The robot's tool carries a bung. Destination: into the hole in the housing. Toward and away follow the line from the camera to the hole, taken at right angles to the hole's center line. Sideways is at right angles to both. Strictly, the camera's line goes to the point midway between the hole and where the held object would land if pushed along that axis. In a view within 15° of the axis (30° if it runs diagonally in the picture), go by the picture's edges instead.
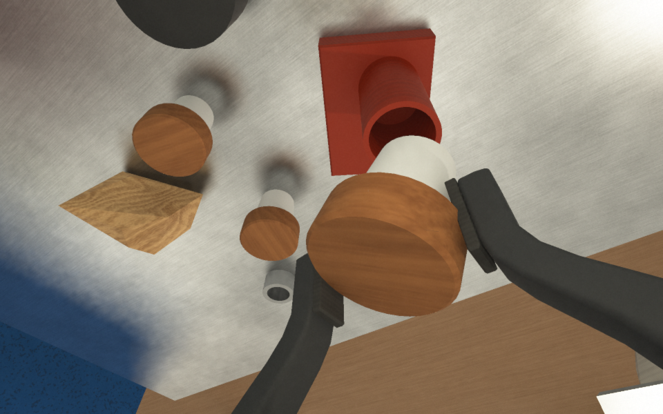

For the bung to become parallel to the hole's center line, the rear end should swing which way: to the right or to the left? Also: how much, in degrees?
right, 22°
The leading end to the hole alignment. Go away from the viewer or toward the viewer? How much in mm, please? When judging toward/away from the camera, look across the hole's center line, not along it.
away, 9.0 mm
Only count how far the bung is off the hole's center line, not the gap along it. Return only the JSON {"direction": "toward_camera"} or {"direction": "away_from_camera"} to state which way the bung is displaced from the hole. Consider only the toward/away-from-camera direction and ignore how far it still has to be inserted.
{"direction": "toward_camera"}
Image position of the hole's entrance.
(402,138)
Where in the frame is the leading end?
(415,169)
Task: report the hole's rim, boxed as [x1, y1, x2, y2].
[368, 107, 436, 166]
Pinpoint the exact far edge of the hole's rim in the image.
(409,165)
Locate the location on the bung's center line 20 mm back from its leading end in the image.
(396,218)
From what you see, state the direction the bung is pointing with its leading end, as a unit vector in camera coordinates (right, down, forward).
[0.38, -0.66, 0.65]
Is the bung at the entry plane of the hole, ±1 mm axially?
no
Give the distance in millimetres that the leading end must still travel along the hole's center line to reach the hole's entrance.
34.0 mm
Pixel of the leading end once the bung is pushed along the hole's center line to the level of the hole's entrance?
(400,115)
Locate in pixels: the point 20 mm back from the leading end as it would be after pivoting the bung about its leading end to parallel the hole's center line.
(428,216)
